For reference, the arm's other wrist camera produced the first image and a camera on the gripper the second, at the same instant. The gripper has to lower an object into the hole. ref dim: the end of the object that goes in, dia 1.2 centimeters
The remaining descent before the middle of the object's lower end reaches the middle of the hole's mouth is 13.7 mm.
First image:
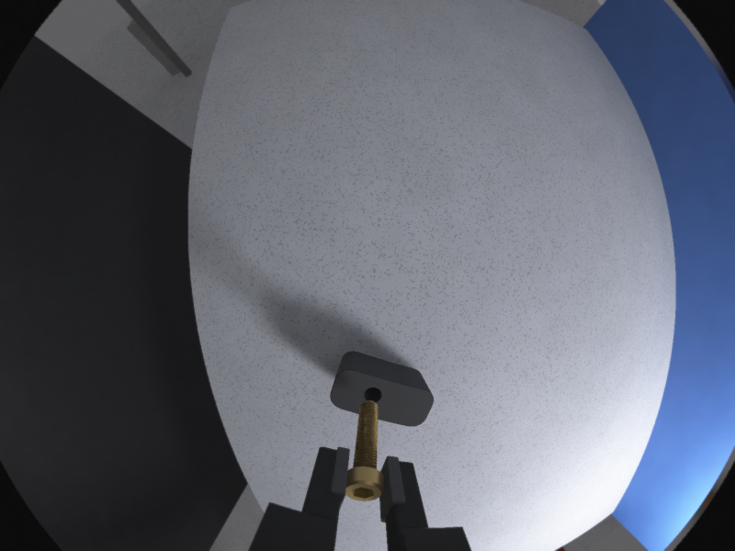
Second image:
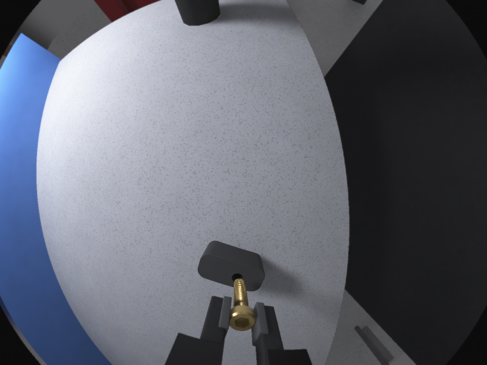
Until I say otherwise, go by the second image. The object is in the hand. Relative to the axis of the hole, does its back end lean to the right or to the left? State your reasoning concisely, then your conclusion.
Leading end at (239, 283)
50 mm back along its center line: (241, 309)
If it were straight, that would be at (238, 316)
The difference has a component of 2.4 px to the right
At about 1.32 px/mm, that's 2.4 / 1.32 = 1.8 mm
Its back end leans asin(1.8 / 50) = 2° that way, so its leading end points to the left
So: right
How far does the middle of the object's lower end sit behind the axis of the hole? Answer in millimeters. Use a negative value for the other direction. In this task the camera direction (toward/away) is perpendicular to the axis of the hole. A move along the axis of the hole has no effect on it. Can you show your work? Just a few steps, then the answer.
The second image: leading end at (239, 283), hole at (237, 278)
The first image: leading end at (369, 406), hole at (372, 395)
Let g be the gap along the axis, d the offset away from the second image's camera, and s the offset to the right in the second image
s ≈ 2.7 mm
In the second image it looks 5.5 mm out along the axis: 0.54 g + 0.84 d - 0.01 s = 5.5
In the first image it looks 7.9 mm out along the axis: 0.45 g - 0.89 d - 0.09 s = 7.9
Solving: g = 13.7 mm, d = -2.2 mm
So: -2.2
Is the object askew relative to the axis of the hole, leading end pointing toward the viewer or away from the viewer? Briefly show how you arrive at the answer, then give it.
If it were straight, the object would be seen about 34° from end-on
It's seen about 25° from end-on
Its back end leans 34 - 25 = 9° toward the viewer, so its leading end points away from the viewer
So: away
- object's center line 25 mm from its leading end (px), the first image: (367, 432)
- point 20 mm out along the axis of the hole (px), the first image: (373, 408)
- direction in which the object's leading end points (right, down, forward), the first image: [0.04, -0.16, 0.99]
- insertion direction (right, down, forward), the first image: [0.00, 0.00, 1.00]
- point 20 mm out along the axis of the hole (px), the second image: (236, 288)
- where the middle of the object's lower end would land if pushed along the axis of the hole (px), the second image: (239, 276)
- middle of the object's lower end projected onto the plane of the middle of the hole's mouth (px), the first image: (368, 397)
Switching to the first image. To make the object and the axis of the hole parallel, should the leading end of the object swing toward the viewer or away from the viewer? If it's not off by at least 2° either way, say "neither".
away
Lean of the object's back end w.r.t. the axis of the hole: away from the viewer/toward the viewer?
away
